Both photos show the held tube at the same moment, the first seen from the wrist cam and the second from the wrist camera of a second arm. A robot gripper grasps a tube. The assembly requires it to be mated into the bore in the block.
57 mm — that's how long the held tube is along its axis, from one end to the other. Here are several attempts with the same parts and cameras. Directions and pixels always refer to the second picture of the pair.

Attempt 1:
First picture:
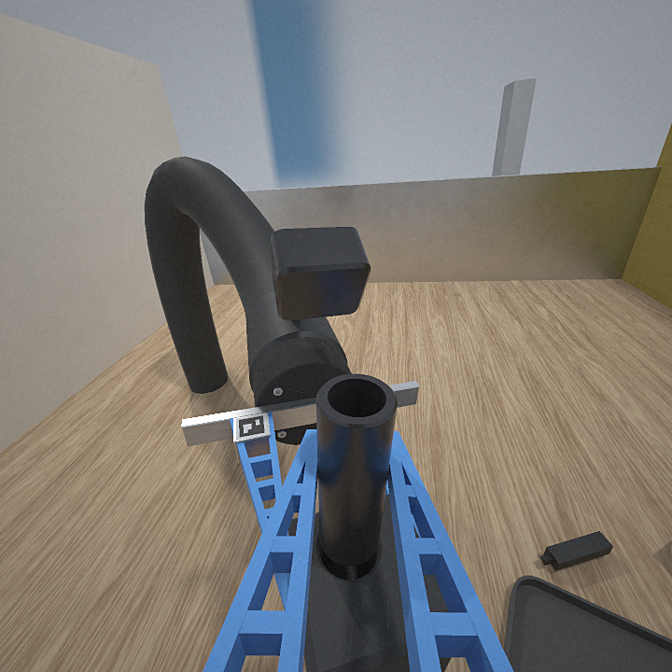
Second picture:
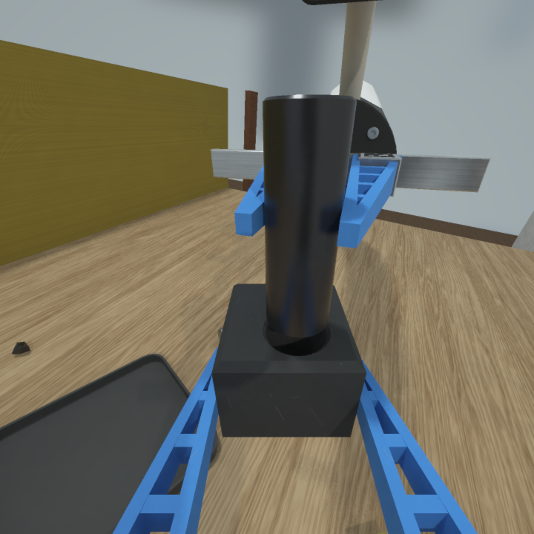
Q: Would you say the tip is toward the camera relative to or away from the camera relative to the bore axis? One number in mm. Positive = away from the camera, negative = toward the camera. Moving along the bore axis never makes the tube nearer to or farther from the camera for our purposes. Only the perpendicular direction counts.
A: -0.2

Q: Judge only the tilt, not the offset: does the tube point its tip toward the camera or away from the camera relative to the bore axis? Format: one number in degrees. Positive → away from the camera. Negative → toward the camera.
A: 0

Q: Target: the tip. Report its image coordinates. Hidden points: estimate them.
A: [297, 315]

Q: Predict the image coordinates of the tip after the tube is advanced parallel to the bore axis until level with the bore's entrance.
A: [296, 330]

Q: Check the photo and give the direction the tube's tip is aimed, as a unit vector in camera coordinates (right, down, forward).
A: [0.00, 0.87, 0.48]

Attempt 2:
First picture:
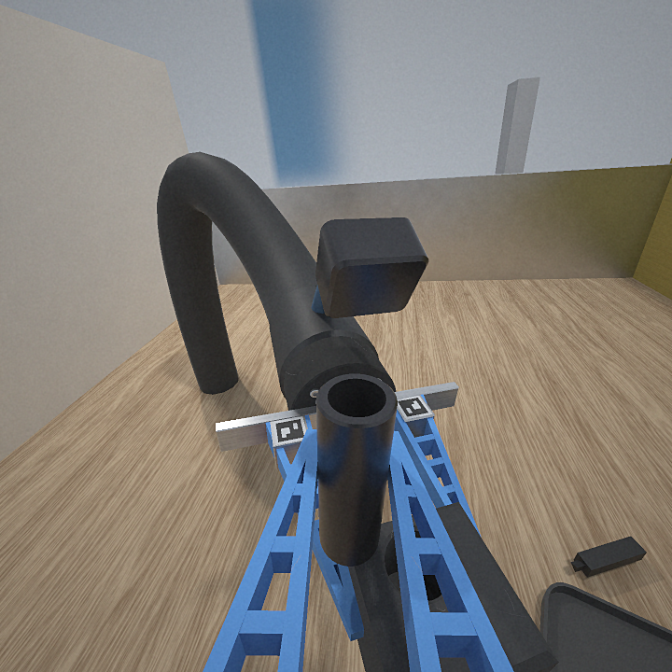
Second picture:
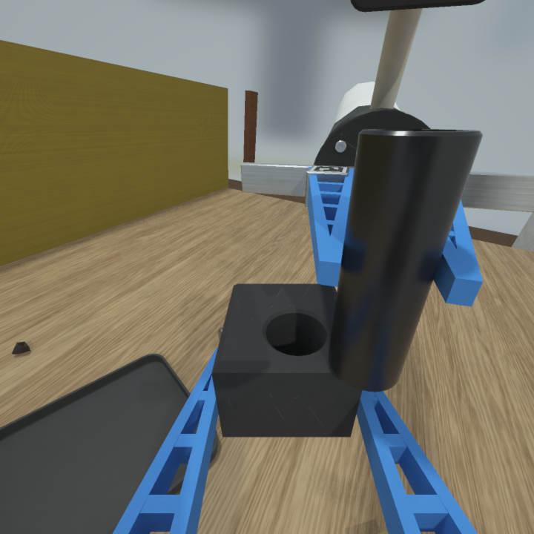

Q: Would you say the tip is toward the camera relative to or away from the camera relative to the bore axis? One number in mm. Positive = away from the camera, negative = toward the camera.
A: -7.9

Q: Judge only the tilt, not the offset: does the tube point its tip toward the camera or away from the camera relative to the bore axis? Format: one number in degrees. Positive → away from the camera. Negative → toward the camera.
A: 0

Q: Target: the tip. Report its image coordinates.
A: [363, 360]

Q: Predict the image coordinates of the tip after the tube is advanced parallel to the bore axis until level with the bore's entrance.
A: [363, 362]

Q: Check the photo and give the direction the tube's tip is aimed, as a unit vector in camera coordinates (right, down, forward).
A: [0.00, 0.88, 0.48]

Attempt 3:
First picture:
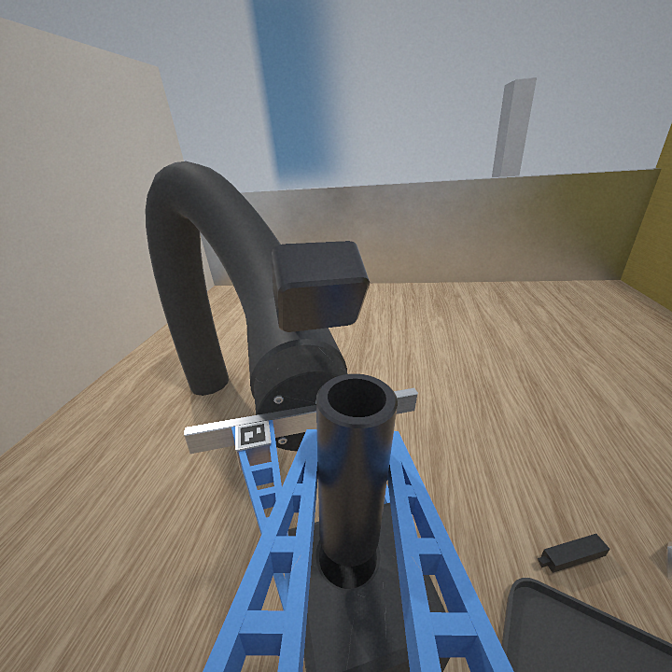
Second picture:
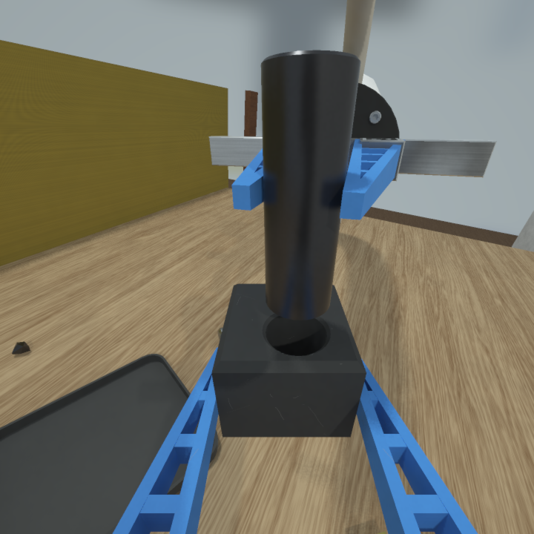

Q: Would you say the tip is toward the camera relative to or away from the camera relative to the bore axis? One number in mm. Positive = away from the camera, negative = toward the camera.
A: 0.0

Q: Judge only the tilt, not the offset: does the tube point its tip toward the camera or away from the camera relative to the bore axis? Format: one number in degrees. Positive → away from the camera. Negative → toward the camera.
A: 0

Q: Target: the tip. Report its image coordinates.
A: [297, 299]

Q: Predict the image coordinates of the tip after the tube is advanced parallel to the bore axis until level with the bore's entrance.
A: [296, 329]

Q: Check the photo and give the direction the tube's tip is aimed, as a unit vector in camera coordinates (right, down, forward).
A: [0.00, 0.87, 0.49]

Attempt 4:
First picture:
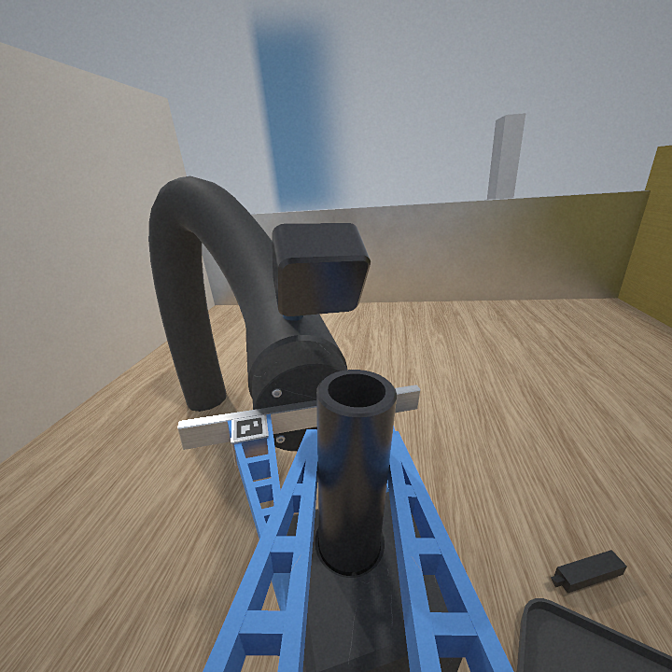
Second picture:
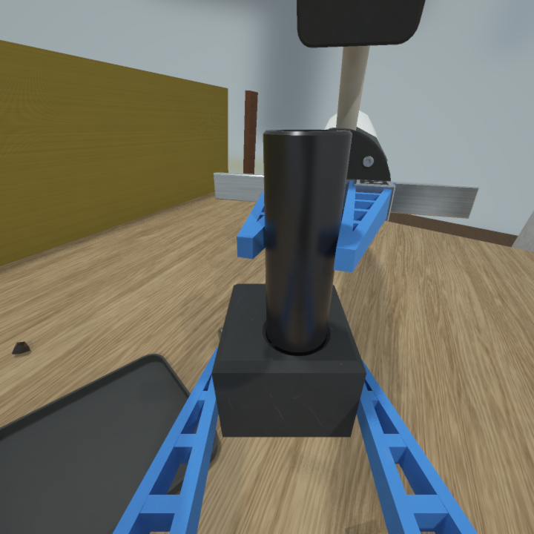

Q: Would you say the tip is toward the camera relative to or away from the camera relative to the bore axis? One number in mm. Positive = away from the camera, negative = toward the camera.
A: 0.0

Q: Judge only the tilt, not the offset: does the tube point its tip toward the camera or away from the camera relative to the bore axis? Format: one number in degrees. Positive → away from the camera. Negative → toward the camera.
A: 0

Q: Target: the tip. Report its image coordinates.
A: [296, 329]

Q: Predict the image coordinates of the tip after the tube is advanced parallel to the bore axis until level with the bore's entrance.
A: [296, 329]

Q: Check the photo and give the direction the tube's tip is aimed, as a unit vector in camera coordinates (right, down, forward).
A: [0.00, 0.87, 0.48]
